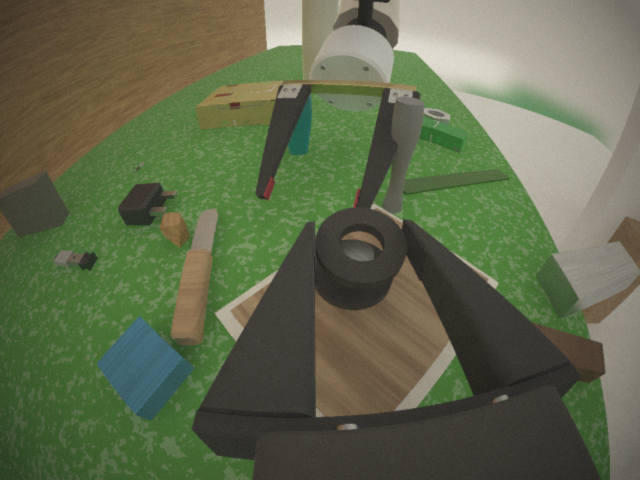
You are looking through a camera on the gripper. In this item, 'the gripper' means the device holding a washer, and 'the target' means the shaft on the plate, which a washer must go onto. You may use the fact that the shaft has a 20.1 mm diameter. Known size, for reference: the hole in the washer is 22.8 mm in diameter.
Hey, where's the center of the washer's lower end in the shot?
(360, 249)
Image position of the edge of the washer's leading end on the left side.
(316, 242)
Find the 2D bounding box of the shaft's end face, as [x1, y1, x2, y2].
[336, 239, 374, 268]
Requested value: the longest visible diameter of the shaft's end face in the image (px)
38
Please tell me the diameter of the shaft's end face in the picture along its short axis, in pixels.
28
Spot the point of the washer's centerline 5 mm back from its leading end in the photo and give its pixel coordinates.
(361, 243)
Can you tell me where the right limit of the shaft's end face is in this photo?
(374, 255)
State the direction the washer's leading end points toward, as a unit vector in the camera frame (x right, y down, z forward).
[0.01, 0.59, 0.81]
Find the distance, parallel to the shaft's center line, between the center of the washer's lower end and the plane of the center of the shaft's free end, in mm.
3.4 mm
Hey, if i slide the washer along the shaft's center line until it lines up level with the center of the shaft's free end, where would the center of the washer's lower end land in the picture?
(359, 253)
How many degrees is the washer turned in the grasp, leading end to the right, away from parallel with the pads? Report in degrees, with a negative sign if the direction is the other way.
-0.2
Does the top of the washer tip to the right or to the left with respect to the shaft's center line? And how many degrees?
1.5° right
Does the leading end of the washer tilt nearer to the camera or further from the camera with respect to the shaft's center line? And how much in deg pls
8.2° further
